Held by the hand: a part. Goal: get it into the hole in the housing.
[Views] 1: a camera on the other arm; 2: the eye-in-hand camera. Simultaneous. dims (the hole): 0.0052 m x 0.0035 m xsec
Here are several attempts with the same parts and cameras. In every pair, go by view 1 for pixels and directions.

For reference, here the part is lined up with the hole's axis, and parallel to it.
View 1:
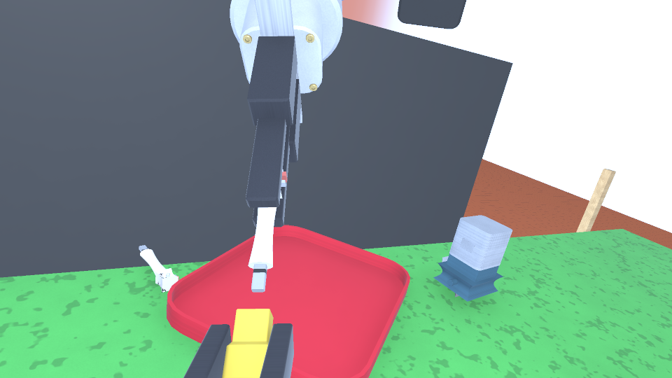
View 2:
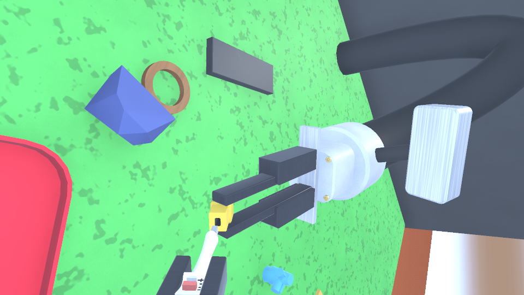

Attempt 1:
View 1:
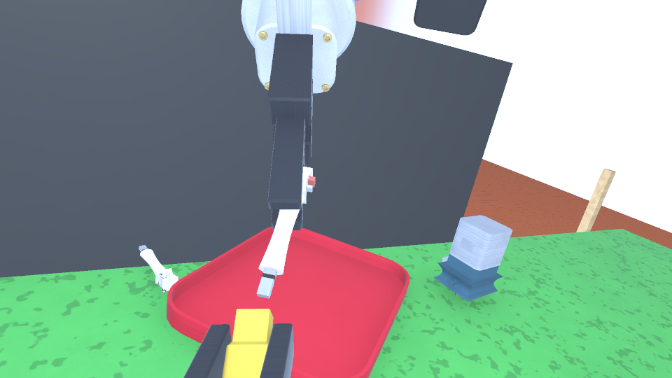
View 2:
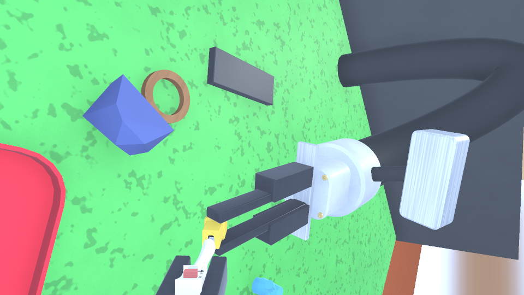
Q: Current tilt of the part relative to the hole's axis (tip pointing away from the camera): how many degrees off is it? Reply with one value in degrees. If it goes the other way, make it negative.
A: +4

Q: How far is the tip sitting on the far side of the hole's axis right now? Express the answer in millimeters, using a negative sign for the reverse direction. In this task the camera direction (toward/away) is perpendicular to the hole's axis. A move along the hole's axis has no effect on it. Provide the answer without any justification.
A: -2

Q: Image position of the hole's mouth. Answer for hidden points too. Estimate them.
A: (255, 313)

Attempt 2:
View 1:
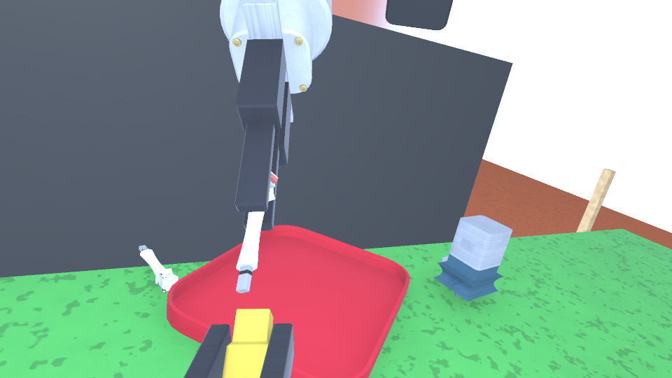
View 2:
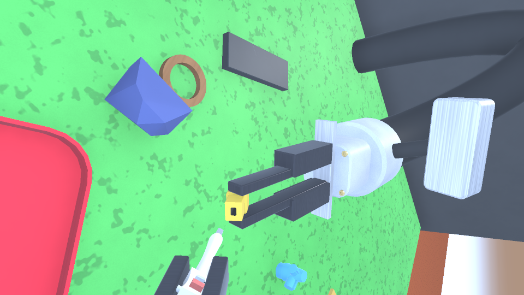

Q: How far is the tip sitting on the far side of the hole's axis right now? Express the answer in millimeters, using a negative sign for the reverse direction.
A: +8

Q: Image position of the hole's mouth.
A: (255, 313)
